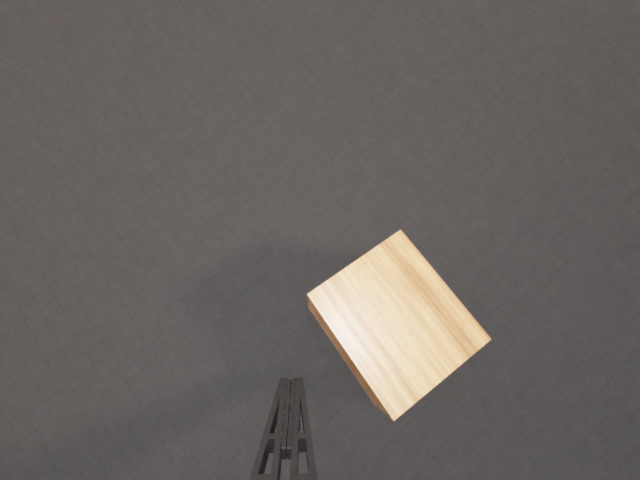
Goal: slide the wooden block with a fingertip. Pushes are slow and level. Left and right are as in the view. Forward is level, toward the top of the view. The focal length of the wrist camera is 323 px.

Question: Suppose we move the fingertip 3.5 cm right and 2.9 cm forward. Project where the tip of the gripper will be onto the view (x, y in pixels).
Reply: [368, 314]

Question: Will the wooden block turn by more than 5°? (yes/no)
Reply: yes

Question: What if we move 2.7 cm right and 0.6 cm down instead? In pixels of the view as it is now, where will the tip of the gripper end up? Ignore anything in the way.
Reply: [352, 381]

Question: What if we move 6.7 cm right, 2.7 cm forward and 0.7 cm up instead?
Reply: [442, 318]

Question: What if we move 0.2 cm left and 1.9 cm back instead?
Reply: [285, 432]

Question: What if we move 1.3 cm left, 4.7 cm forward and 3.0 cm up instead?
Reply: [256, 258]

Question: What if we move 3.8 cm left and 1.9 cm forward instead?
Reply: [209, 338]
